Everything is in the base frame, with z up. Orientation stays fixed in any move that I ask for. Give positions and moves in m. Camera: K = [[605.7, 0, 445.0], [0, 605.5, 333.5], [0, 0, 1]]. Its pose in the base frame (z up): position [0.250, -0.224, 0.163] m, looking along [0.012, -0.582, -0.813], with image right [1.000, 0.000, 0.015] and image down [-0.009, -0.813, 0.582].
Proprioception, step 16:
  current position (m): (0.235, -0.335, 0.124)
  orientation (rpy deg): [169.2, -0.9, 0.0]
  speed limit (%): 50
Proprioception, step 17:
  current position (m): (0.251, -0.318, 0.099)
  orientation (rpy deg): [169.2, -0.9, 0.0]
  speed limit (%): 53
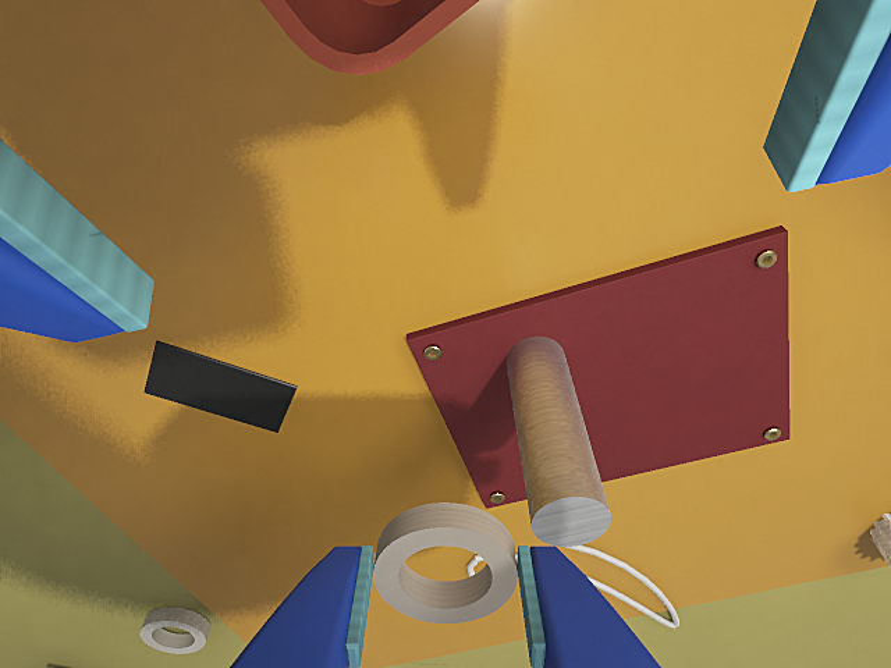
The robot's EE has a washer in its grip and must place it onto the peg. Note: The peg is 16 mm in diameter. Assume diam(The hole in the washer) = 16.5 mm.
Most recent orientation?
[169.2, -0.9, 0.0]

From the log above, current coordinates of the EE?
(0.251, -0.318, 0.099)

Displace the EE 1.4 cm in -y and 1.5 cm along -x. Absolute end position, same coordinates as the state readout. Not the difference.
(0.236, -0.332, 0.099)

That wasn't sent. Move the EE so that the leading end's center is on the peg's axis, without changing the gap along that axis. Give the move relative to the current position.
(0.025, -0.004, 0.000)
